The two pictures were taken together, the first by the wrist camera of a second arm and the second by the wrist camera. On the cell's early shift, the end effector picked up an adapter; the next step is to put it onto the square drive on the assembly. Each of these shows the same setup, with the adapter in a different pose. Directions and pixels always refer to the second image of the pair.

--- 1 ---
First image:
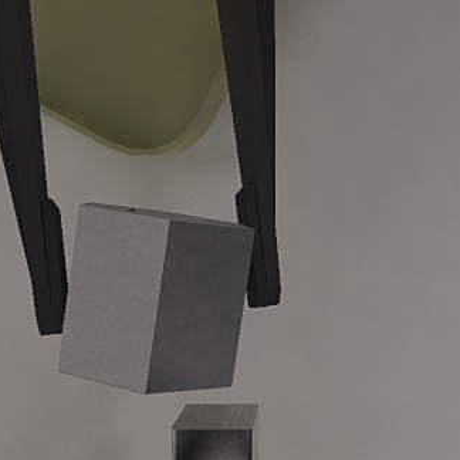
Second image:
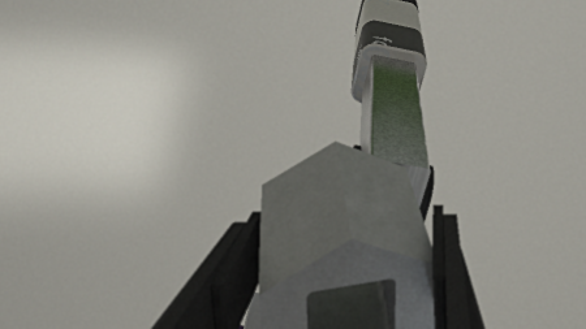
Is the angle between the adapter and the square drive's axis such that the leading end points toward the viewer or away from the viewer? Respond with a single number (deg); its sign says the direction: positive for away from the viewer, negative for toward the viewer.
-0.4
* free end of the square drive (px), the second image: (393, 190)

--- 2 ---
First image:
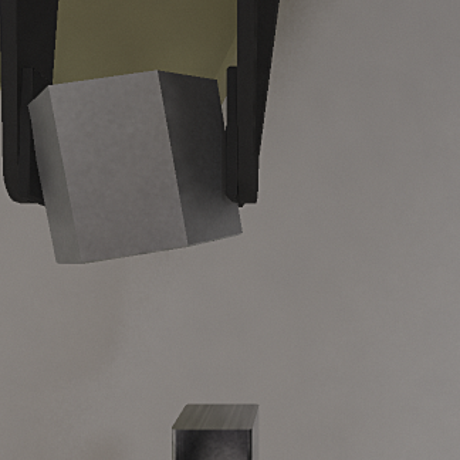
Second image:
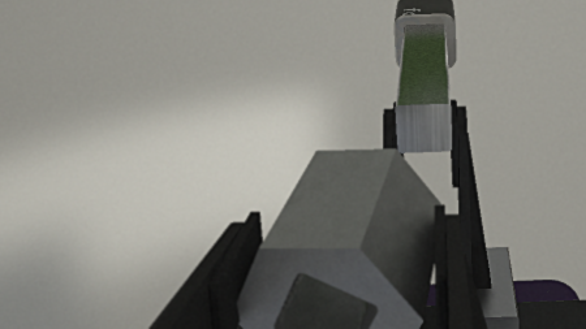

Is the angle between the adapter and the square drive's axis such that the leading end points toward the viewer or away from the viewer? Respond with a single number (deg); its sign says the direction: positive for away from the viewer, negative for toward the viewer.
-1.0
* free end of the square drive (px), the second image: (424, 128)
